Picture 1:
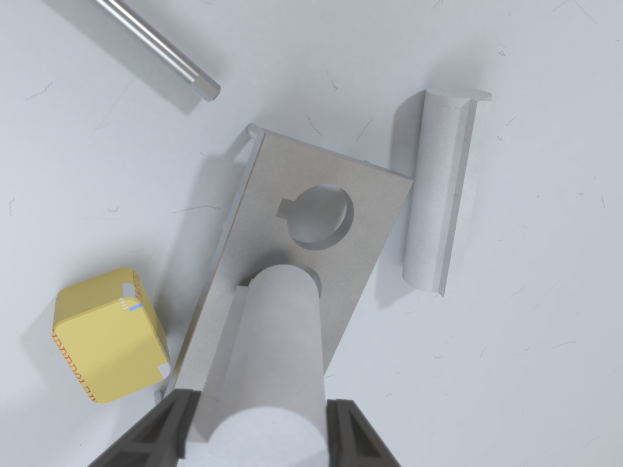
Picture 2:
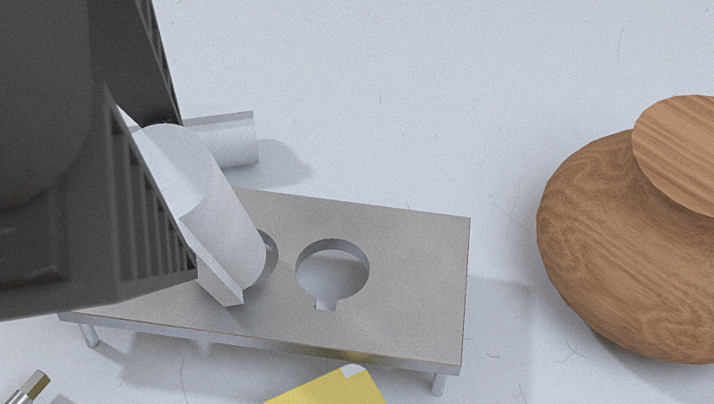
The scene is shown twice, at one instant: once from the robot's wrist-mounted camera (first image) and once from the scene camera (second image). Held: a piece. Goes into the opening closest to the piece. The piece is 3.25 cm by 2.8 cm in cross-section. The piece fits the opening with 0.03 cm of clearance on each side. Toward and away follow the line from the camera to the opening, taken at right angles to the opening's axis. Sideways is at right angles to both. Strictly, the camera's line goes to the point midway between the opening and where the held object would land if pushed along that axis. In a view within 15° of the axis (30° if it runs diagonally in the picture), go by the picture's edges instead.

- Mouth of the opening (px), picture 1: (289, 294)
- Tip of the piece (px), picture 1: (283, 297)
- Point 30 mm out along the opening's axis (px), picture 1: (314, 336)
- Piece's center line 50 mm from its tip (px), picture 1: (277, 362)
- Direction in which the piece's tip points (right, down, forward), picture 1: [-0.01, -0.28, 0.96]
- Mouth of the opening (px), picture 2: (241, 256)
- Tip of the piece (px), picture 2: (228, 256)
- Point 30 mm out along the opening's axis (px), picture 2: (235, 207)
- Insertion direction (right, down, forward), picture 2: [-0.04, 0.63, 0.78]
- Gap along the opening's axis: 0.9 cm
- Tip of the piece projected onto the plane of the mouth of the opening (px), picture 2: (230, 270)
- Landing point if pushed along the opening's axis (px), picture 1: (277, 286)

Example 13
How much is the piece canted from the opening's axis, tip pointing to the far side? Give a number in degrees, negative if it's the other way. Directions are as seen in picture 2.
+20.1

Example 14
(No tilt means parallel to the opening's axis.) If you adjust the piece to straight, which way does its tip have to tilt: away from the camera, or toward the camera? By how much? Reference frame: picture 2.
Toward the camera, 20.1 degrees

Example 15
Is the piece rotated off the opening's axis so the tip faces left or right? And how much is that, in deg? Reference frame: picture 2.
Right, 8.8°

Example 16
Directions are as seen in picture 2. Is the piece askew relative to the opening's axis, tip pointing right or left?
Right

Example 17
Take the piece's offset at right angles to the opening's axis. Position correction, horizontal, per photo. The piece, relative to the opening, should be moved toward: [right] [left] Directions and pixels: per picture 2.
Right

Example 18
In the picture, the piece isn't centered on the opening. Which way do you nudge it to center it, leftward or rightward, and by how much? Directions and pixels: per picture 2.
Rightward, 5 mm

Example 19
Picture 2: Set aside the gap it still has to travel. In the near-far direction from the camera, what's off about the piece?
It's too near the camera.

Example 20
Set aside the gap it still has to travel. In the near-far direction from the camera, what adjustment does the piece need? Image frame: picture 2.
Move it farther from the camera.

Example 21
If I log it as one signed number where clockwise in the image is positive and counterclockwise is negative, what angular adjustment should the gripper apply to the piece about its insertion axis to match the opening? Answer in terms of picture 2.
16.2°

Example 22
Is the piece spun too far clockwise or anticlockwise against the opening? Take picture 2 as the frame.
anticlockwise

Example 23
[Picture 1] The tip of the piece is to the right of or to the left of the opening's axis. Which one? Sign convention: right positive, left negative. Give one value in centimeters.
-0.3

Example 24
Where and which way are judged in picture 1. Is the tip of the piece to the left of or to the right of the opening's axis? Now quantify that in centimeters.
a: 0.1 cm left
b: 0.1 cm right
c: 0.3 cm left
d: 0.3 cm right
c

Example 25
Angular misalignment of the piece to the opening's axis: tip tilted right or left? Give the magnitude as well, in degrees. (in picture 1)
Right, 13.2°
